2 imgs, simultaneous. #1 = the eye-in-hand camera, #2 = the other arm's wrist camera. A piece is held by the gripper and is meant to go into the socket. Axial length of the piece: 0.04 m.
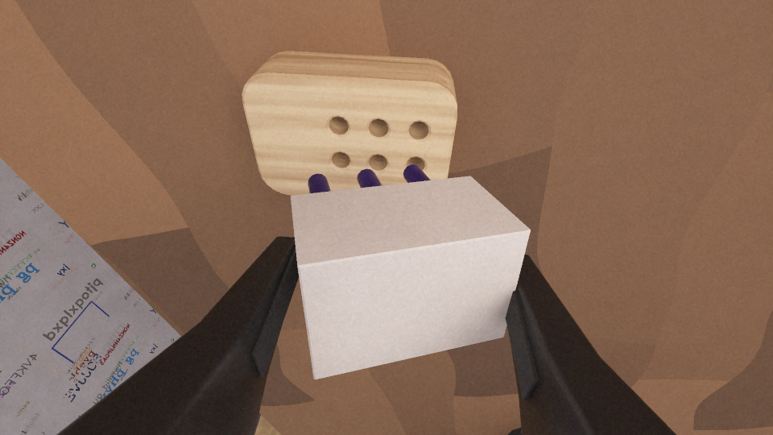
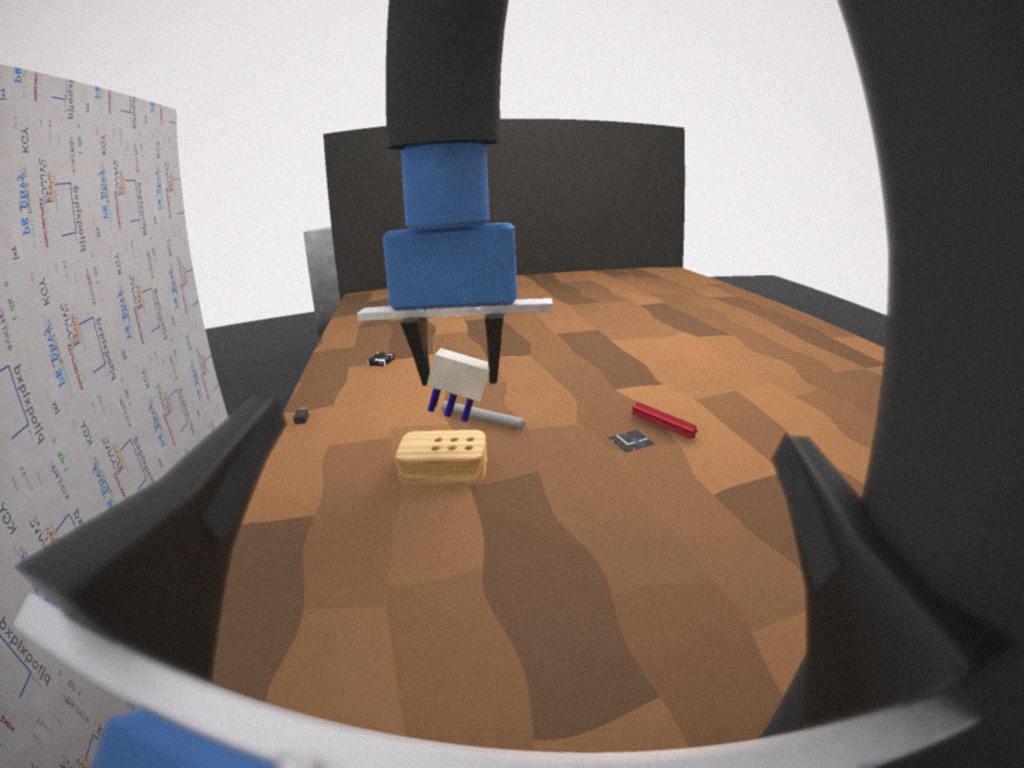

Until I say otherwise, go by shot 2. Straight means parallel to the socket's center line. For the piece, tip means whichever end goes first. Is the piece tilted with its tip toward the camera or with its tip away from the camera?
It's tilted 7° with its tip toward the camera.
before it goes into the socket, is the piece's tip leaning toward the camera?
yes
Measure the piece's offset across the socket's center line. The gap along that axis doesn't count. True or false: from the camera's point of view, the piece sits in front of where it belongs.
True
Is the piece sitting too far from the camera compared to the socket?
No
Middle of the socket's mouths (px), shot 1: (378, 147)
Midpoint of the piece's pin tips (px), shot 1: (366, 198)
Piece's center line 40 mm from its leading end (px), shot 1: (418, 307)
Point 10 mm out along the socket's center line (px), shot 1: (374, 164)
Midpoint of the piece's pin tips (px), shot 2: (448, 413)
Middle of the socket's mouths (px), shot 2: (452, 443)
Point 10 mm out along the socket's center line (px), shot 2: (451, 431)
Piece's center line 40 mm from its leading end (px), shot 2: (463, 359)
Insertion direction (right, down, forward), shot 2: [0.04, 0.92, 0.40]
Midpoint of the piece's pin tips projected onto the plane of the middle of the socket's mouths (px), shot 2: (452, 444)
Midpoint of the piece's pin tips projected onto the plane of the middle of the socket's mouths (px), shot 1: (376, 149)
